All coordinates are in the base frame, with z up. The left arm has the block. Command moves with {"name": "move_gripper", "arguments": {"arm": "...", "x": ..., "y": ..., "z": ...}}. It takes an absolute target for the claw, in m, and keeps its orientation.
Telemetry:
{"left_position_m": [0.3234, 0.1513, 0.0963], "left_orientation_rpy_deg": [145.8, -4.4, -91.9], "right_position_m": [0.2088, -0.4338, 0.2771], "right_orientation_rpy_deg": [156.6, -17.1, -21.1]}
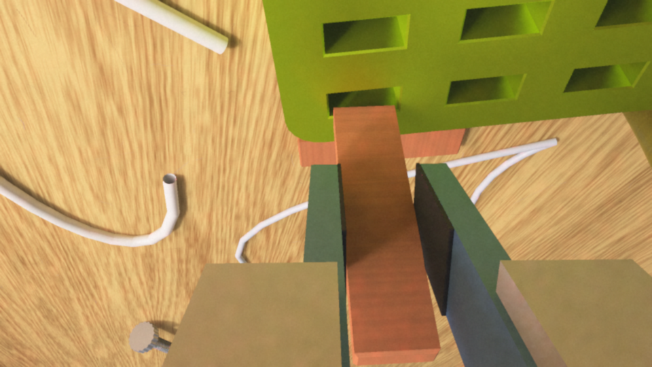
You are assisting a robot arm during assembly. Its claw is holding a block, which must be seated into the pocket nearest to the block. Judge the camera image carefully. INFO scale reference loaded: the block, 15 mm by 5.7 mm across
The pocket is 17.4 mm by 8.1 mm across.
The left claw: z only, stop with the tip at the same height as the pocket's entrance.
{"name": "move_gripper", "arguments": {"arm": "left", "x": 0.3234, "y": 0.1513, "z": 0.0958}}
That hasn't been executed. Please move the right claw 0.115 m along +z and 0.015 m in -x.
{"name": "move_gripper", "arguments": {"arm": "right", "x": 0.1938, "y": -0.4338, "z": 0.3921}}
